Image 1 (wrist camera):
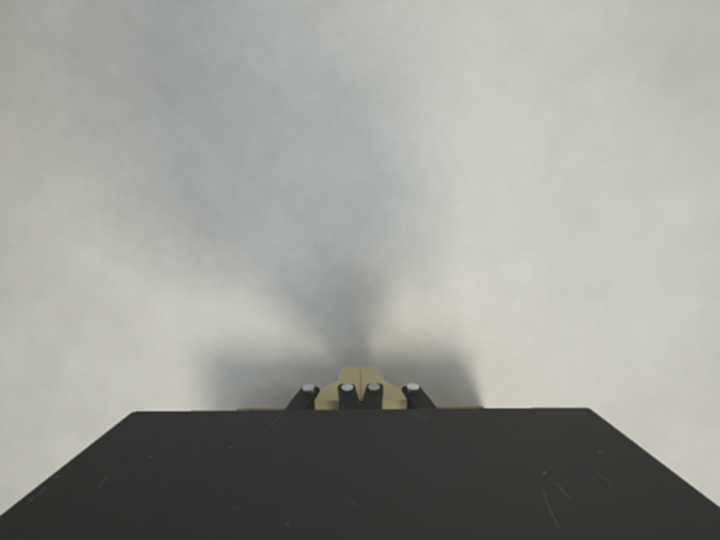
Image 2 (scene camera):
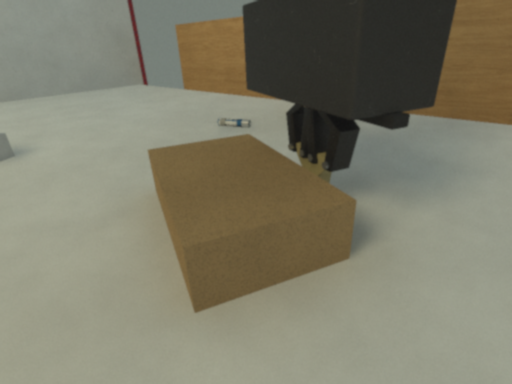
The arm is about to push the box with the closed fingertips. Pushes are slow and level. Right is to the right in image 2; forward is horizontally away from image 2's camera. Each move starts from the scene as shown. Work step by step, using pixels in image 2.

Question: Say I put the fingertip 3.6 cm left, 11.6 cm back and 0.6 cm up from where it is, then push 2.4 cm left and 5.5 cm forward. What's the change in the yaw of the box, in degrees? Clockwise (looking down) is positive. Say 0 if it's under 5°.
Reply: Center of mass: [230, 194]
Path: [268, 322] to [215, 230]
Looking along the push, its line passes 1.9 cm left of the center of mass.
Pushing on the left turns it clockwise.
Answer: 10

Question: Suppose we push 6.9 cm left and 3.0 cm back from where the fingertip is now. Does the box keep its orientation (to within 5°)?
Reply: Center of mass: [230, 194]
Path: [315, 185] to [207, 211]
The line of the push goes through the center of mass.
That leaves almost no lever to turn it.
Answer: Yes
